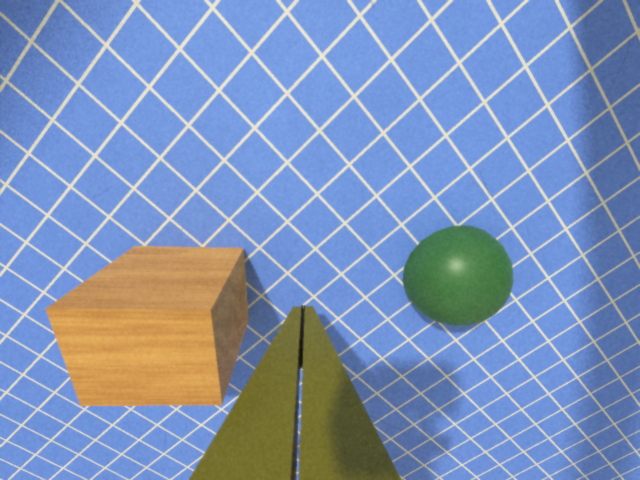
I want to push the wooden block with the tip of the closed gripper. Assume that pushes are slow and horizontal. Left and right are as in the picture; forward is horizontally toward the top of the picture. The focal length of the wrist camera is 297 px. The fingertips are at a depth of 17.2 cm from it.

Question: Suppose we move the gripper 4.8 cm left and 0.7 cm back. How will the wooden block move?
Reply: It slides, and turns clockwise by about 10° (seen from above).

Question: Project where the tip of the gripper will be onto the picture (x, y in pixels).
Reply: [221, 325]

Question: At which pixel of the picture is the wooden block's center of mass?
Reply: [173, 316]

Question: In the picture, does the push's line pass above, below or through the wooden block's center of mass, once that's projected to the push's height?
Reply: Below it

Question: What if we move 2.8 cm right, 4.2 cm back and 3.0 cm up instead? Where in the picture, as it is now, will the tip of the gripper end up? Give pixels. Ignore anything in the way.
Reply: [355, 411]

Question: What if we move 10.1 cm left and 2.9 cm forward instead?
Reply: [112, 271]
